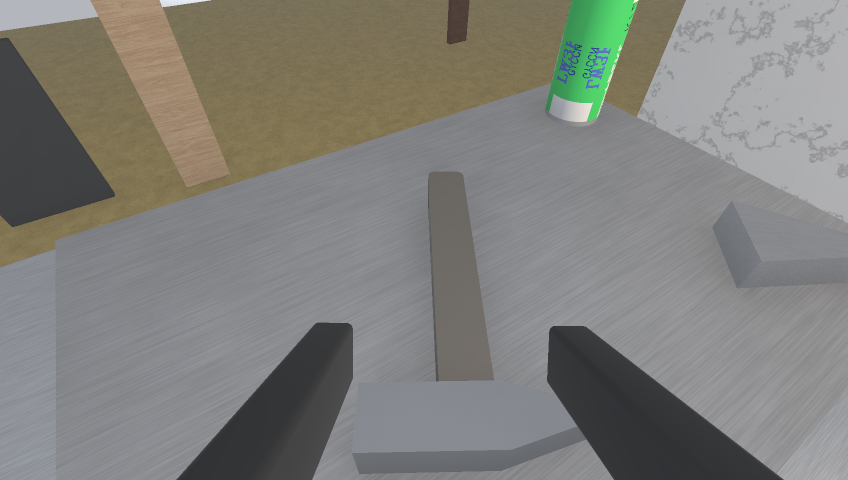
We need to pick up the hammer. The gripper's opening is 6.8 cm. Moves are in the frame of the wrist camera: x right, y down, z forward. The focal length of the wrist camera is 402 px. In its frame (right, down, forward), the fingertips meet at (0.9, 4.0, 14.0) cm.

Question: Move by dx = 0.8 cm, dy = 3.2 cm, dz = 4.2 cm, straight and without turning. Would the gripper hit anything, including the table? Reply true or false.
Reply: true
